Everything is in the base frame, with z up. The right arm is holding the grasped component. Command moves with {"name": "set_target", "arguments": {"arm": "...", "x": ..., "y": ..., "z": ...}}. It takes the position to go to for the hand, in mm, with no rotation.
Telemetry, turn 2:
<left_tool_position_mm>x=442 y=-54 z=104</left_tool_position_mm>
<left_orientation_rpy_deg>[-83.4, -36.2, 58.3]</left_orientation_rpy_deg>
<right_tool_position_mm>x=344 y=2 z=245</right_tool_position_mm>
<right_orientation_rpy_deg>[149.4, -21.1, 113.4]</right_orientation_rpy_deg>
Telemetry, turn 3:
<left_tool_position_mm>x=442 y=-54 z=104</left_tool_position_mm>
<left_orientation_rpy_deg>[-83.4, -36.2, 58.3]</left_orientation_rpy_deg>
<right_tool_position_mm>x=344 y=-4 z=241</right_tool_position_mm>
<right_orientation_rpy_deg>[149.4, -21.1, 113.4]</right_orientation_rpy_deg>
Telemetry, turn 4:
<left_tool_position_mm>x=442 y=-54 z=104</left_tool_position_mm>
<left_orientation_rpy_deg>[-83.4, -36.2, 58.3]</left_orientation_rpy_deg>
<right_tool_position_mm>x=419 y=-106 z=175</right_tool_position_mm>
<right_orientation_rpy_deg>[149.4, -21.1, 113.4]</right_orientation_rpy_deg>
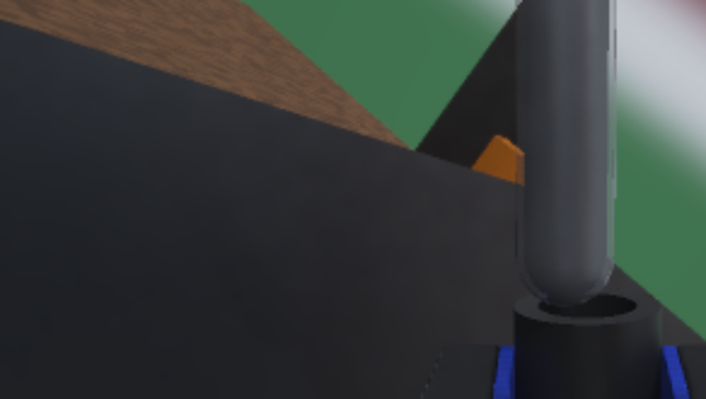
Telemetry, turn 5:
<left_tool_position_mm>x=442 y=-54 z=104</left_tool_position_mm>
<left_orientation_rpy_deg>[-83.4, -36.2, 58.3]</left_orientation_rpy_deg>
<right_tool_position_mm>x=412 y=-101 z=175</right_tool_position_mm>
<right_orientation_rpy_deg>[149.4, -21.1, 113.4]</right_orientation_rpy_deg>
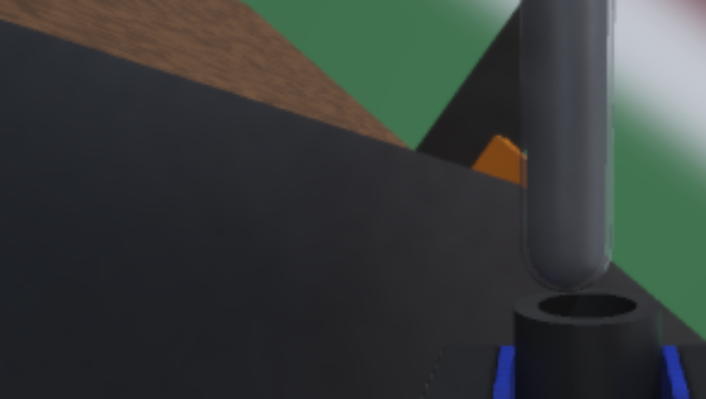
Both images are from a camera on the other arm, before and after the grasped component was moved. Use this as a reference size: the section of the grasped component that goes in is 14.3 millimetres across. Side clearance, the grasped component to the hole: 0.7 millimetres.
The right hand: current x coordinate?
412
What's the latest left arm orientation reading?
[-83.4, -36.2, 58.3]
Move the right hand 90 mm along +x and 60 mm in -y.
{"name": "set_target", "arguments": {"arm": "right", "x": 502, "y": -161, "z": 175}}
